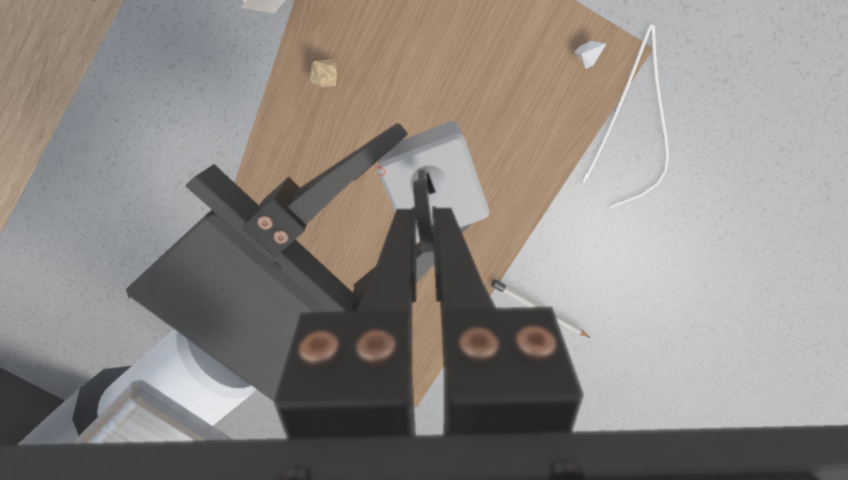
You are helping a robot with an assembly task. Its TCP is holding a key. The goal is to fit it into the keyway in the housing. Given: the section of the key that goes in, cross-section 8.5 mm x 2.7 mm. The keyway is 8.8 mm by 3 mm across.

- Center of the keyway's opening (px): (428, 183)
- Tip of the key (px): (423, 178)
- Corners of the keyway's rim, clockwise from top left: (421, 174), (428, 172), (436, 192), (429, 195)
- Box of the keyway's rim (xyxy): [421, 172, 436, 195]
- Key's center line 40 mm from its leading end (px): (424, 218)
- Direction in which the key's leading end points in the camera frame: [-0.01, -0.41, 0.91]
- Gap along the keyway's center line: 6.5 mm
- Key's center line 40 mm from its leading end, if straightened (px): (424, 218)
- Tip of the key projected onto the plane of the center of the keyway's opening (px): (422, 173)
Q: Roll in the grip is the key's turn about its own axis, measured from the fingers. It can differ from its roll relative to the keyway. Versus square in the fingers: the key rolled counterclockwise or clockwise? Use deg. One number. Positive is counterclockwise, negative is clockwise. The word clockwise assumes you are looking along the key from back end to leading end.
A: 6
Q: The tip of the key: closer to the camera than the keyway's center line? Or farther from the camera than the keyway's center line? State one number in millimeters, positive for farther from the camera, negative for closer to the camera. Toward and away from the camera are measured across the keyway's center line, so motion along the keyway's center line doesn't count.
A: -4.1
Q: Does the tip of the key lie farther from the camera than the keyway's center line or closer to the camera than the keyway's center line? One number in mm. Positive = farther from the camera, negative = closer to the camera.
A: -4.1
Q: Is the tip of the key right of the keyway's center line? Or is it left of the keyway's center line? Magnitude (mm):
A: Left, 2.1 mm
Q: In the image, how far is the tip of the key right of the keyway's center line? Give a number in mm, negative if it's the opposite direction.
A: -2.1
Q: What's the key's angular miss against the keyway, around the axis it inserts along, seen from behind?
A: 14 degrees clockwise
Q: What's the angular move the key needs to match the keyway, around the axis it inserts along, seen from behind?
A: 14 degrees counterclockwise
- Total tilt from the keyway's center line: 0°
